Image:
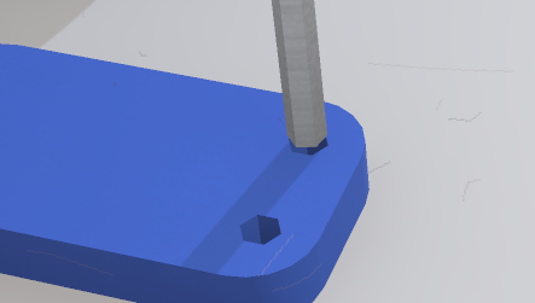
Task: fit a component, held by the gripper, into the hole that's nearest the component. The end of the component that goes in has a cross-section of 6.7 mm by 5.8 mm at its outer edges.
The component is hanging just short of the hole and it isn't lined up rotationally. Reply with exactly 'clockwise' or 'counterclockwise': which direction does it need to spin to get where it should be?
clockwise
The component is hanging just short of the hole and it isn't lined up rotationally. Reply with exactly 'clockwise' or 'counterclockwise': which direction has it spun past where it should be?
counterclockwise
